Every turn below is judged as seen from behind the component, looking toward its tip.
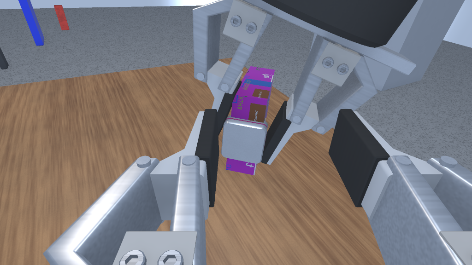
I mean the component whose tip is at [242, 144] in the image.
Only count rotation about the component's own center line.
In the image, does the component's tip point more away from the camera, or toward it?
Toward
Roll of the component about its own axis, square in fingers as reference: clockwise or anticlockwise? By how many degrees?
Clockwise, 16°
